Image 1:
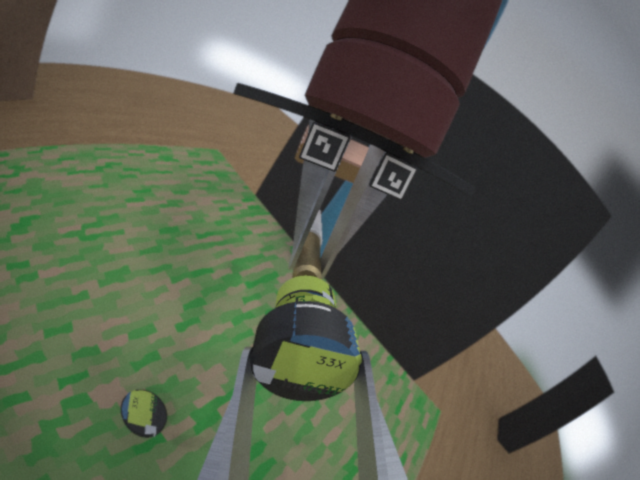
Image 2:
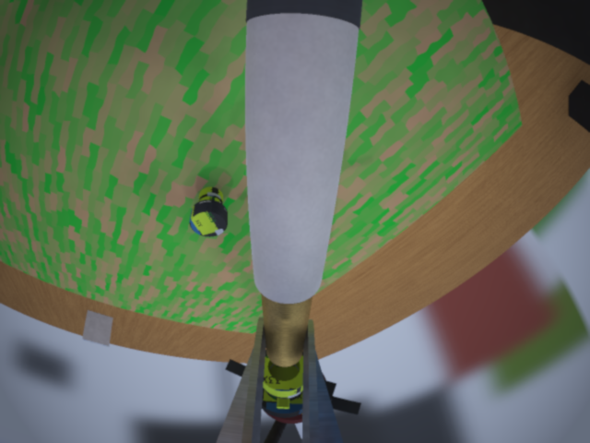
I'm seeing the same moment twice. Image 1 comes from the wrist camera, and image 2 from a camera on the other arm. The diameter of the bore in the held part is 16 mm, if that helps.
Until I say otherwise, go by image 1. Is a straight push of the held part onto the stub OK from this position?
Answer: Yes. It's lined up and straight, so guide it straight on.
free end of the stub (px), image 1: [306, 279]
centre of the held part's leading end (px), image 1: [305, 300]
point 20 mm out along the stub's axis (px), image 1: [305, 302]
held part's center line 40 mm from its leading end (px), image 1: [305, 366]
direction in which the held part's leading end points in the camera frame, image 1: [-0.06, -0.39, 0.92]
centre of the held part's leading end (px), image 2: [284, 366]
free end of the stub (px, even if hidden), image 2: [284, 352]
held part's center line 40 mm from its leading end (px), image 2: [284, 389]
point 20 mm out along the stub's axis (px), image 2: [283, 367]
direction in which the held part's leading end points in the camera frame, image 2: [0.05, -0.82, -0.57]
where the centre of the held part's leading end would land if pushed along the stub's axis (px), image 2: [284, 352]
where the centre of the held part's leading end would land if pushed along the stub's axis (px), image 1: [306, 279]
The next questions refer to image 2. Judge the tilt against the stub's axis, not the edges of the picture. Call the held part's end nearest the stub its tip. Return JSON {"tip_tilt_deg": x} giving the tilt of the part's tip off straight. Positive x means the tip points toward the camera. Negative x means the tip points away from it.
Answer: {"tip_tilt_deg": -2}
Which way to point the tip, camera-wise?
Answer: Toward the camera.
